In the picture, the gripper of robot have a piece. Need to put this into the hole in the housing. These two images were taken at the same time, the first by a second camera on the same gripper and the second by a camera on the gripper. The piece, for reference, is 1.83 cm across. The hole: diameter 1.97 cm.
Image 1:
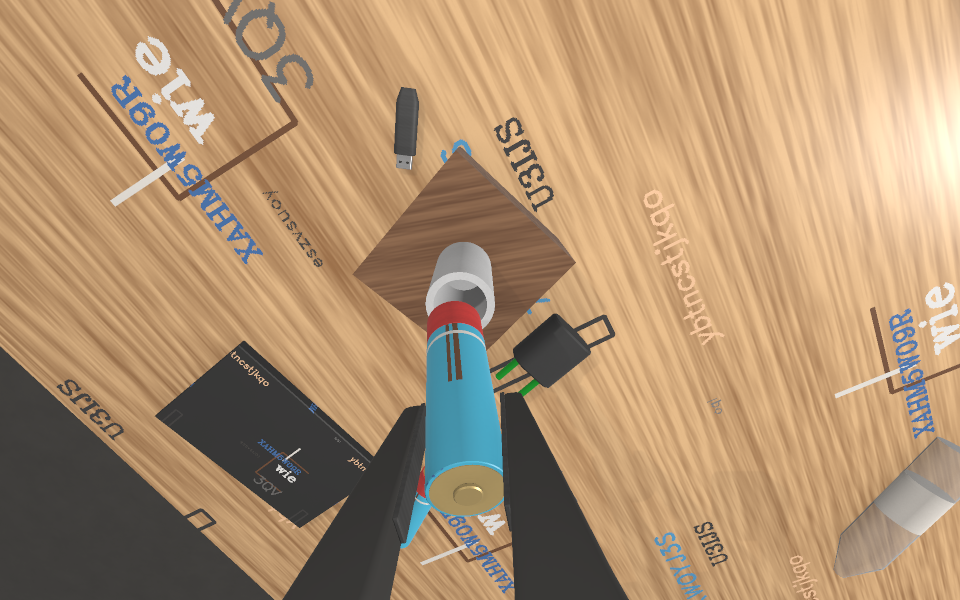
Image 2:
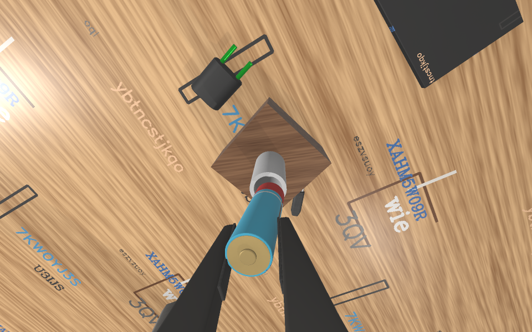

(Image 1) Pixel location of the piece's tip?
[454, 323]

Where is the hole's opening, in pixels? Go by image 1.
[460, 305]

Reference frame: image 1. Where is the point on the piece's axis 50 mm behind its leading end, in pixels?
[463, 436]

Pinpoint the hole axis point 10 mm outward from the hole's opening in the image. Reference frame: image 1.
[459, 316]

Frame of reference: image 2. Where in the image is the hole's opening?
[268, 189]

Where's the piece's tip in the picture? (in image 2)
[269, 195]

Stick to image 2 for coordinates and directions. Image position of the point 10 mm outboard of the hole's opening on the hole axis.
[267, 196]

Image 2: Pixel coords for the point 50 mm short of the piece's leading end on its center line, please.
[255, 235]

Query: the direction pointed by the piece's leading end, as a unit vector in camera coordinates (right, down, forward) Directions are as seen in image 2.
[0.14, -0.22, 0.97]

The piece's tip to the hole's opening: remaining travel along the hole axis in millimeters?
12.5 mm

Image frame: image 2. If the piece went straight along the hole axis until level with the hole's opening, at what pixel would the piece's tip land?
[270, 187]

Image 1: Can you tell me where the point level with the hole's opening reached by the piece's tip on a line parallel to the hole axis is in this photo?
[455, 309]

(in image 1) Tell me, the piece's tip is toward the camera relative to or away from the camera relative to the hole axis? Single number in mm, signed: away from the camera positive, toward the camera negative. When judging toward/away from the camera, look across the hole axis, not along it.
1.9

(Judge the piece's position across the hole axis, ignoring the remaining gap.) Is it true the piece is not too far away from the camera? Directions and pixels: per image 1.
No

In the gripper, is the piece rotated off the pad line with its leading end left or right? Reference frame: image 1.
Left

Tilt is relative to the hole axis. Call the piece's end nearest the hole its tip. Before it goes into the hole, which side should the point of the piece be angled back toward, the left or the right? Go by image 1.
It should be angled back toward the right.

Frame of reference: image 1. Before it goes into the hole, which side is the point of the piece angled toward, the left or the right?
It's angled toward the left.

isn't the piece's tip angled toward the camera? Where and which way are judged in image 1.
yes

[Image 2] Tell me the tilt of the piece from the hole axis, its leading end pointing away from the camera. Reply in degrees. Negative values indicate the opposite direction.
8

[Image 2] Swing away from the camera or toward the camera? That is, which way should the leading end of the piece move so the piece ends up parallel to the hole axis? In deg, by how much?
Toward, 8 degrees
